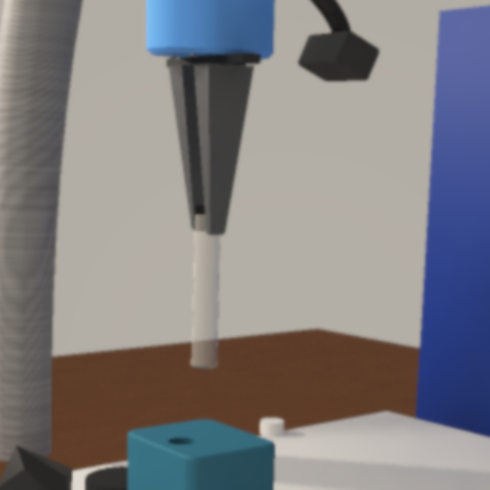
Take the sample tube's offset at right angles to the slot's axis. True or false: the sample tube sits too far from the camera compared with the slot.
True

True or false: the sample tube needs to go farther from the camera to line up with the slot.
False

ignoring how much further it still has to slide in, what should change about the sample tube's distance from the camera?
make it closer

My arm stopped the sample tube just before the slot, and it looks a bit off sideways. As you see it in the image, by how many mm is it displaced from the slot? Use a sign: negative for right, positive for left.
-14.3 mm

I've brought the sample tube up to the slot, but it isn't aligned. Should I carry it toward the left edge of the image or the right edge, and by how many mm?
The left edge, 14.3 mm

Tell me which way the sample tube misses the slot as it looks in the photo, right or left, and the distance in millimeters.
Right, 14.3 millimeters
